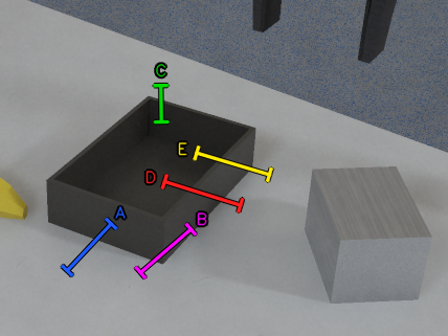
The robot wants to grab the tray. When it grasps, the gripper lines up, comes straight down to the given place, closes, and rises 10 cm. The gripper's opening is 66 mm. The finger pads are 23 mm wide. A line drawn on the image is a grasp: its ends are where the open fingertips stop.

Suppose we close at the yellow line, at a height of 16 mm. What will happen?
It's held firmly, and lifts cleanly.
